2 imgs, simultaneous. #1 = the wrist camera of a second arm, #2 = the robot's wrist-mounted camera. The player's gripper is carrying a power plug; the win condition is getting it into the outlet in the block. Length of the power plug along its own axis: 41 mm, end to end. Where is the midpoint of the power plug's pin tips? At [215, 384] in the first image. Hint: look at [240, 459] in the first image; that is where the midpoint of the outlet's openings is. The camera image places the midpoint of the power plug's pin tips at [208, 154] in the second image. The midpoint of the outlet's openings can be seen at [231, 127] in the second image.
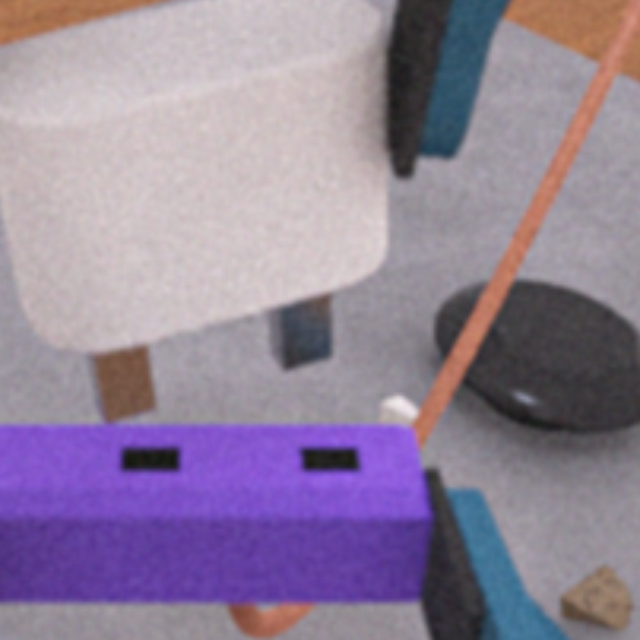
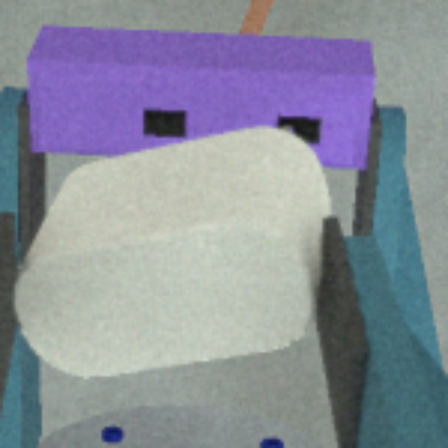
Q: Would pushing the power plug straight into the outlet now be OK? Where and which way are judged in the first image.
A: No. Swing the power plug's tail end 5.5 degrees to the right, pivoting on its leading end. Roll it 19.3 degrees clockwise, as seen from its tail end. Move the power plug 3.2 mm to the right. Then slide it straight in.
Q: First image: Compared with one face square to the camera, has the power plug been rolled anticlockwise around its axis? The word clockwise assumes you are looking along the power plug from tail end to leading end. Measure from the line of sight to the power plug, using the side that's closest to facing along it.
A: yes
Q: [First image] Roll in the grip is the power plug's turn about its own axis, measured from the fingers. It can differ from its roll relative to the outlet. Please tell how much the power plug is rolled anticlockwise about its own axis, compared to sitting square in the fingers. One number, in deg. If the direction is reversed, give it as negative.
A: +19.5
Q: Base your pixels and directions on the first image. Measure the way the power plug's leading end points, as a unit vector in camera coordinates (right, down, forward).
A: [0.10, 0.75, 0.65]
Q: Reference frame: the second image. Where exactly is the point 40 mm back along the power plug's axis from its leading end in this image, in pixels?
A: [159, 300]
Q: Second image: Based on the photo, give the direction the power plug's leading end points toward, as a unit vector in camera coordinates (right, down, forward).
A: [0.19, -0.53, 0.82]
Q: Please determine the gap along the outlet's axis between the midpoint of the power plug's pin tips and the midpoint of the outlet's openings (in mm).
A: 10.9 mm
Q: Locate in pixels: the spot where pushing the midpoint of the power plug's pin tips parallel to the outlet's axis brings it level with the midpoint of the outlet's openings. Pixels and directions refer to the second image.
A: [212, 123]
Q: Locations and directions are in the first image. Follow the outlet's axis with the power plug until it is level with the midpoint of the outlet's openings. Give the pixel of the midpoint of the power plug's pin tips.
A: [213, 456]
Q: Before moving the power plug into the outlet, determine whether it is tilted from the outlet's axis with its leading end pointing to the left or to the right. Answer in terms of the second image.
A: right
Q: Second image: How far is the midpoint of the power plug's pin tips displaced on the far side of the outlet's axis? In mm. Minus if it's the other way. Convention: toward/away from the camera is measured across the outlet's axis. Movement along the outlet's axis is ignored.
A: -0.3
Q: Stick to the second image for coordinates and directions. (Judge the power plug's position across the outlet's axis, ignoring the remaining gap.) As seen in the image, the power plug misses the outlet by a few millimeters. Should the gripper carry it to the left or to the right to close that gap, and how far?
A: To the right, 3.3 mm
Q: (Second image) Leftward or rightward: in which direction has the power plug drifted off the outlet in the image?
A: Leftward
